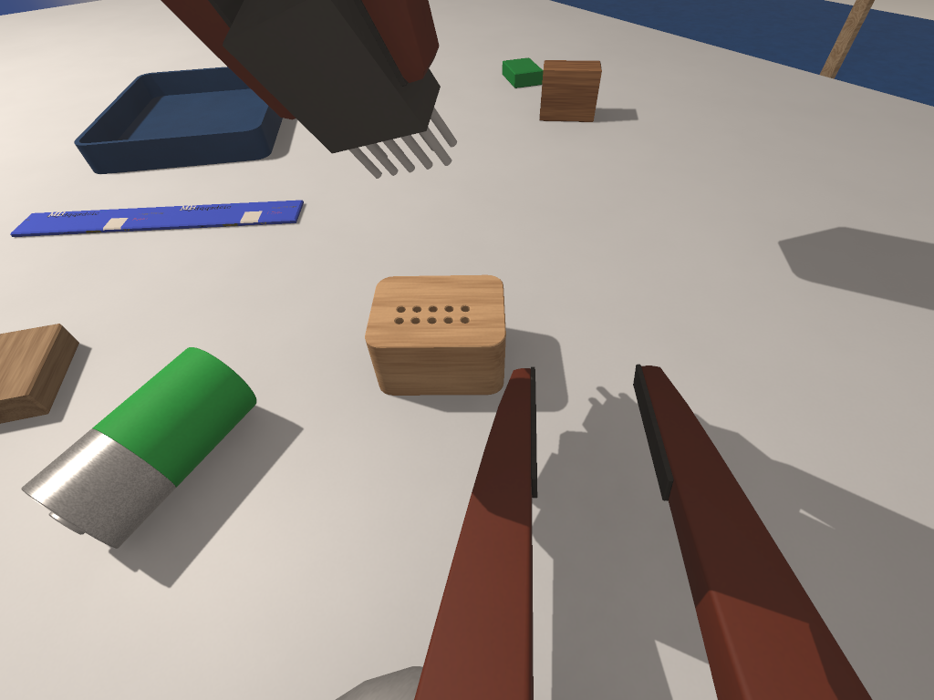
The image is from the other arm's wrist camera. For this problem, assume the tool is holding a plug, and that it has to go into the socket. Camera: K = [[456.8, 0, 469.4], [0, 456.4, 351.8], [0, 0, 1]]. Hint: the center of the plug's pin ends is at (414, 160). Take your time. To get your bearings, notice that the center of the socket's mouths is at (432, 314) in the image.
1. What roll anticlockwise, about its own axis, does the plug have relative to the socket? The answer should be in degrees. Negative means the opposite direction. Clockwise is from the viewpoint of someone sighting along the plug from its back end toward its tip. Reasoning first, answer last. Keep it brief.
Across its tip, its midline runs from (410, 172) to (418, 148)
Matched to the socket, that would run from (414, 171) to (414, 149)
So it's rolled about 19° clockwise
So: -19
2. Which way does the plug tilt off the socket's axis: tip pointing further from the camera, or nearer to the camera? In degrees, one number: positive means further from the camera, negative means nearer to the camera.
14
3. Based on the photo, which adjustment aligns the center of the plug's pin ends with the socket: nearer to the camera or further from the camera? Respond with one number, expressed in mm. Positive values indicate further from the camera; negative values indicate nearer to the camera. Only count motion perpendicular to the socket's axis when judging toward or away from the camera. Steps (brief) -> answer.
Tip at (414, 160), socket at (432, 314)
Gap along the axis ≈ 48.4 mm
Pushed straight in, it lands at (433, 310)
Its miss has a component of 3.8 px further from the camera
Scale that way ≈ 2.21 px/mm
Offset = 3.8 / 2.21 = 1.7 mm
So: -1.7
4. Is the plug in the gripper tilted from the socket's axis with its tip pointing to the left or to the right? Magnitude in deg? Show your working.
Tip at (414, 160)
30 mm back along its center line: (320, 45)
If it were straight, that would be at (394, 1)
The difference has a component of 78.7 px to the left
At about 5.53 px/mm, that's 78.7 / 5.53 = 14.2 mm
Its back end leans asin(14.2 / 30) = 28° that way, so its tip points to the right
So: 28° right
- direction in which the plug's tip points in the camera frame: [0.47, 0.35, 0.81]
